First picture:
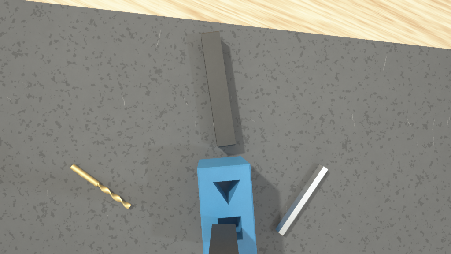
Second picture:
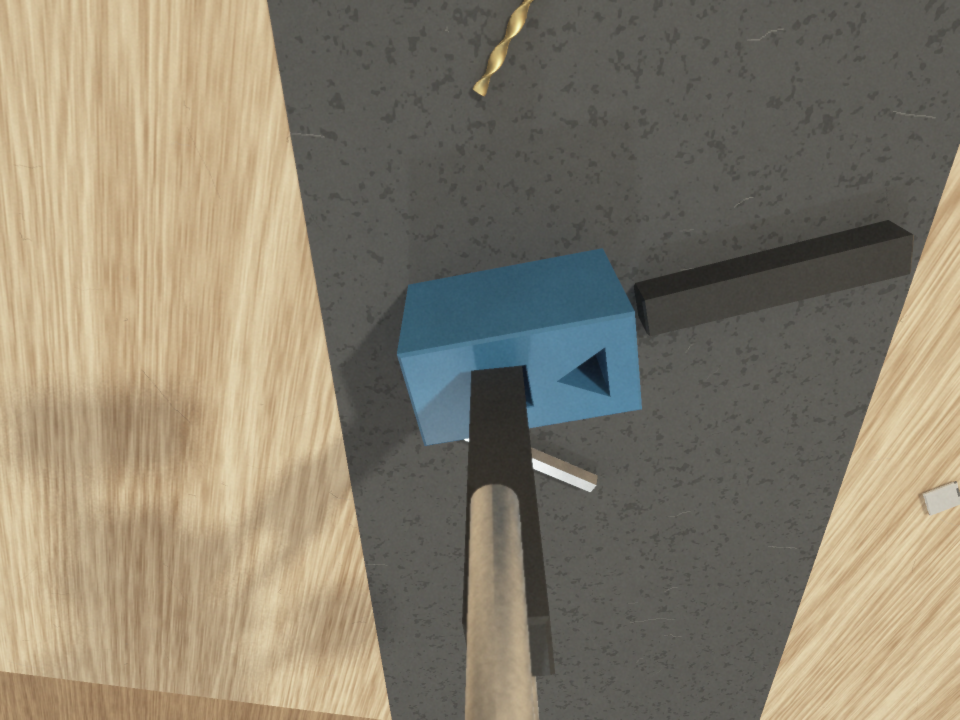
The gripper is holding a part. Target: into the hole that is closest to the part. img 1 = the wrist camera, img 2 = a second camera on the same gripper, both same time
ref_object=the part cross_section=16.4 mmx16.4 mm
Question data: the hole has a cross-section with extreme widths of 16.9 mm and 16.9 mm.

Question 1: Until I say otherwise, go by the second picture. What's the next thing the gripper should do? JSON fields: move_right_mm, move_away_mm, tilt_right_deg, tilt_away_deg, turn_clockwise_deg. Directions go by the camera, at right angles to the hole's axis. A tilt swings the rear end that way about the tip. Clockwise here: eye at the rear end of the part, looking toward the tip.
{"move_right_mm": 1.9, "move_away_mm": 5.2, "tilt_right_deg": 1, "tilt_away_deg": 4, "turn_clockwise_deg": -4}
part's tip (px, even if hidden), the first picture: (223, 235)
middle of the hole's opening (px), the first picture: (230, 229)
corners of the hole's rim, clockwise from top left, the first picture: (217, 218), (240, 216), (242, 239), (219, 241)
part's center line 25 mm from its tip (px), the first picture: (223, 252)
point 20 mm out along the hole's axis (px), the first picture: (232, 240)
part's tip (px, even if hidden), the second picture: (499, 388)
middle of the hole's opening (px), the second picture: (504, 390)
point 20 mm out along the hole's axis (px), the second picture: (508, 425)
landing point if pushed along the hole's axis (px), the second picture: (498, 378)
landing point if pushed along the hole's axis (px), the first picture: (223, 231)
